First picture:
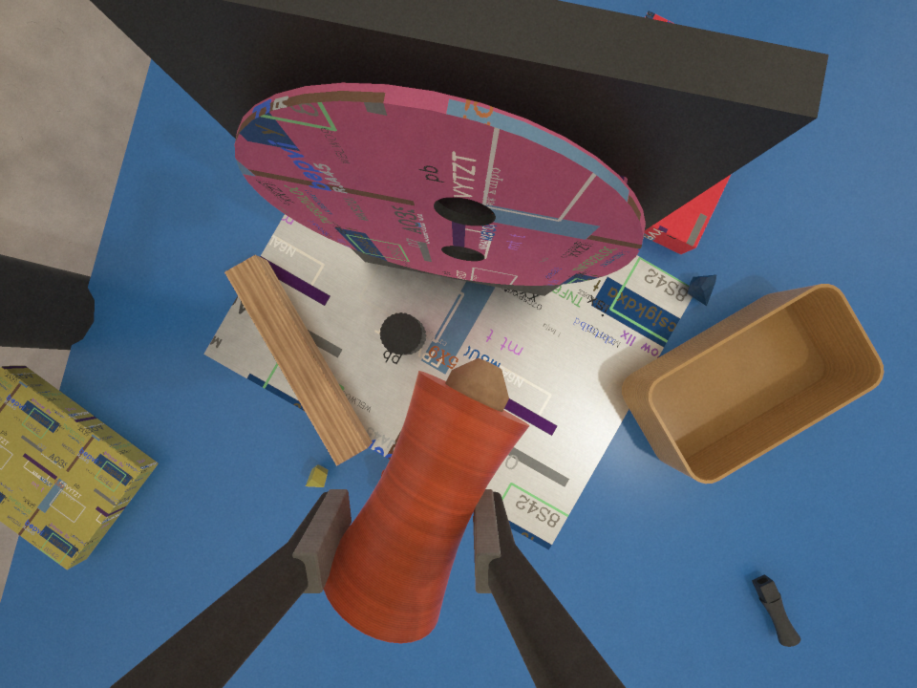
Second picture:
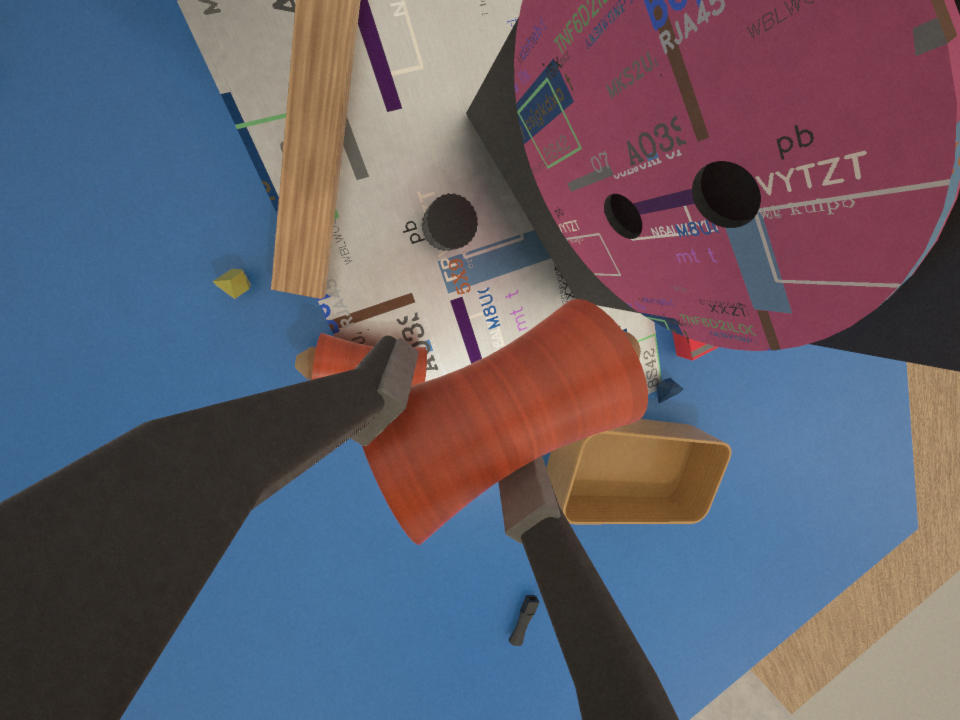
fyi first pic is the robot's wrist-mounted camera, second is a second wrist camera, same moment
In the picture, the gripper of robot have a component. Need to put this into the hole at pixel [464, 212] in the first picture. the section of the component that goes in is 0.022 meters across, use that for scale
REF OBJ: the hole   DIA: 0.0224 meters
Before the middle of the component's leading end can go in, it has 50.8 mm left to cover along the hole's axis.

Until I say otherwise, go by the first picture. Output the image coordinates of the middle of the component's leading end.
(489, 363)
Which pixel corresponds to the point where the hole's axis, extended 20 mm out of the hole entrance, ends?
(454, 268)
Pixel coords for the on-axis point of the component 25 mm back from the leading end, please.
(458, 429)
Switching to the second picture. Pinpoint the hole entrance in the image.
(723, 196)
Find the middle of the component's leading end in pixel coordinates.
(630, 345)
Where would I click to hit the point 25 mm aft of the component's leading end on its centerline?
(564, 379)
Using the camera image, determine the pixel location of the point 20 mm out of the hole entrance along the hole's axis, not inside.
(675, 236)
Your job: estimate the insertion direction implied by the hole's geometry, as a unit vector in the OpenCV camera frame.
[0.77, -0.63, 0.04]
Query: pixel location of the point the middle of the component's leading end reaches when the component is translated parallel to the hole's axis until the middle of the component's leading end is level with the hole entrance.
(748, 246)
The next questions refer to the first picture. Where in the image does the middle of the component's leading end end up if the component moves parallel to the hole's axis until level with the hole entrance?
(516, 220)
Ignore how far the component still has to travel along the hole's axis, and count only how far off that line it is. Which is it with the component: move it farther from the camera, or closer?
Move it farther from the camera, 2 mm.
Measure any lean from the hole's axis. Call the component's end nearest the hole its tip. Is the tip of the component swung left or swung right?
It's swung right.
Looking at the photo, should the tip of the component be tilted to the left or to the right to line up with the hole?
To the left.
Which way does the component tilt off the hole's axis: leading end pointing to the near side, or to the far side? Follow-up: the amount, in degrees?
3 degrees to the far side
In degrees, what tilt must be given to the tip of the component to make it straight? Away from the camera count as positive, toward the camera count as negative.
-3°
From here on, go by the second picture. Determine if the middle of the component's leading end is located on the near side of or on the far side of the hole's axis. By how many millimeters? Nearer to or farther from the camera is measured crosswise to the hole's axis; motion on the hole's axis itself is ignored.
7 mm to the far side
